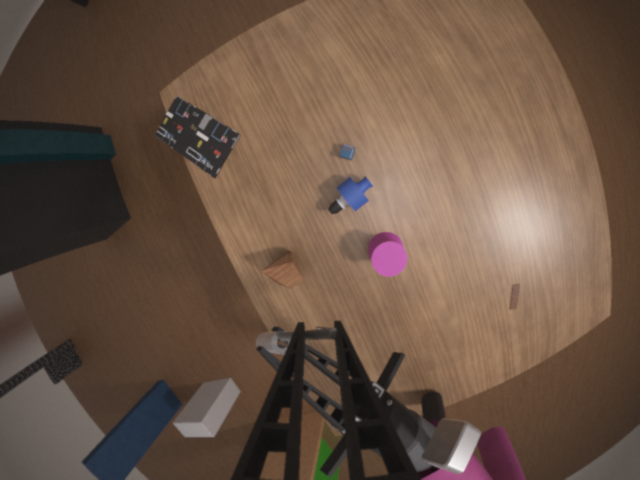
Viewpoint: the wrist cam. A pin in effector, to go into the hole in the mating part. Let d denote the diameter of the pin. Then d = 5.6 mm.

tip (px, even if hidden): (282, 336)
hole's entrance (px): (282, 342)
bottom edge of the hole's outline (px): (282, 348)
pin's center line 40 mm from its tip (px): (322, 334)
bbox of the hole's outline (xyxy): [277, 336, 288, 348]
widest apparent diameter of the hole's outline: 12 px
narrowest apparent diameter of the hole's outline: 11 px
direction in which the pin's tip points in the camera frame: [-0.61, 0.29, 0.74]
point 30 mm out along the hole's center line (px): (299, 343)
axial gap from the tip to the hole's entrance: 0.9 mm
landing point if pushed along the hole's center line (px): (281, 336)
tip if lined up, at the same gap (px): (283, 342)
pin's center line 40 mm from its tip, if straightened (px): (305, 335)
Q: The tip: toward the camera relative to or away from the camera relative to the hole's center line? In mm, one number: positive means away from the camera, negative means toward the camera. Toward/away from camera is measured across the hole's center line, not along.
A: -0.6
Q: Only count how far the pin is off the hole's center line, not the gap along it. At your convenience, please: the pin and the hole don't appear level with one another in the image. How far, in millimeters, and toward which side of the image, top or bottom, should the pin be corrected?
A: Toward the bottom, 3.8 mm
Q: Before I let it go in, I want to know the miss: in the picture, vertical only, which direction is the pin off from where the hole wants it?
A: Up
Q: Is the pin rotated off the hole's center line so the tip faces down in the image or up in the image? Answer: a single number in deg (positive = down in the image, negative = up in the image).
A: 1
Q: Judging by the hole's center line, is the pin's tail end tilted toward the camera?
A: no
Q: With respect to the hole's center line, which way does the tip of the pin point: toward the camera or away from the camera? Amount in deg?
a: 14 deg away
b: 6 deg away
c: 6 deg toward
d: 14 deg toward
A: d
